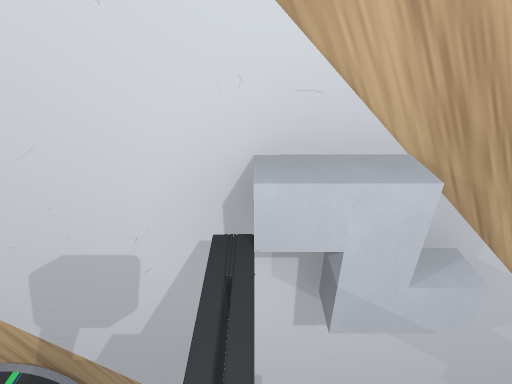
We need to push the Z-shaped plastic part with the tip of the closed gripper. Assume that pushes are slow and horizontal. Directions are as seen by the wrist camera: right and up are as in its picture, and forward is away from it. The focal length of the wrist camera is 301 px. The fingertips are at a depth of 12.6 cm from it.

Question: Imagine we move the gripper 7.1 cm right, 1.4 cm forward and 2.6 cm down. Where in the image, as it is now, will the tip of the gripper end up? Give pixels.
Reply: (389, 303)

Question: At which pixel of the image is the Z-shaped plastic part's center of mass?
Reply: (367, 249)

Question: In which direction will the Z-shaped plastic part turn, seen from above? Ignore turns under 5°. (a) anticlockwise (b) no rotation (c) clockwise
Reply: a
